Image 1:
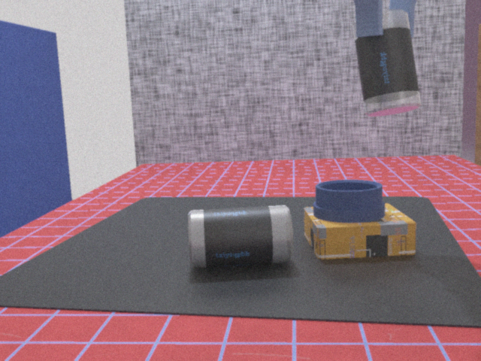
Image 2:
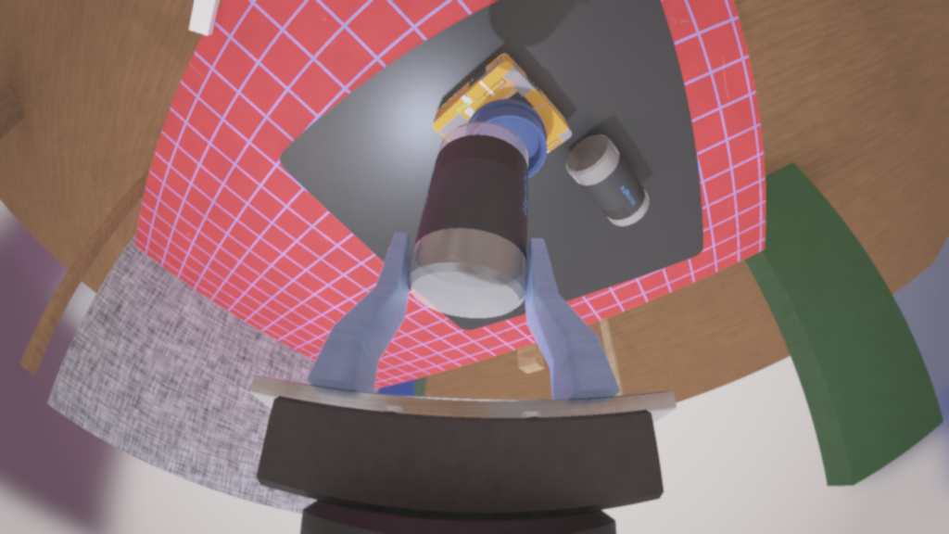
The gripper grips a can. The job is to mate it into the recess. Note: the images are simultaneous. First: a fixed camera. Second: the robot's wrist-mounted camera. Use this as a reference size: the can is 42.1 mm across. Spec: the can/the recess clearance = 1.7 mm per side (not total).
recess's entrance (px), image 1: (348, 184)
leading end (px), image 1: (393, 111)
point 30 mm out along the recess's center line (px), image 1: (348, 147)
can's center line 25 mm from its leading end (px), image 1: (388, 79)
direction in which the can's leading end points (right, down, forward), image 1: [0.13, 0.99, -0.04]
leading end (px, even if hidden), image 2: (483, 154)
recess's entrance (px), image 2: (507, 151)
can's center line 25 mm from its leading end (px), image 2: (478, 193)
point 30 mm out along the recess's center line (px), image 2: (510, 176)
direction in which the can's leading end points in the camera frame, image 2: [0.11, -0.87, 0.49]
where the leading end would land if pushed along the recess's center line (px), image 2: (483, 109)
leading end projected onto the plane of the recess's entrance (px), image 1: (392, 184)
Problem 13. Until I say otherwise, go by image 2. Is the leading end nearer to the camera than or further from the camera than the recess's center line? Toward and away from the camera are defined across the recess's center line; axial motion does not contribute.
nearer
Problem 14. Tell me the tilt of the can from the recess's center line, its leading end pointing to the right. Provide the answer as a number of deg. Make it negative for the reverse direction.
6
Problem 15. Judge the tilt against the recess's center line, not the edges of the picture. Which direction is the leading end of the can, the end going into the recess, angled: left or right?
right
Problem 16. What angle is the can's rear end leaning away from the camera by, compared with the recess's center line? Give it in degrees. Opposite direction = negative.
11
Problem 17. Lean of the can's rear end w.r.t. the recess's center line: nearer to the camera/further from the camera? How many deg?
11 deg further
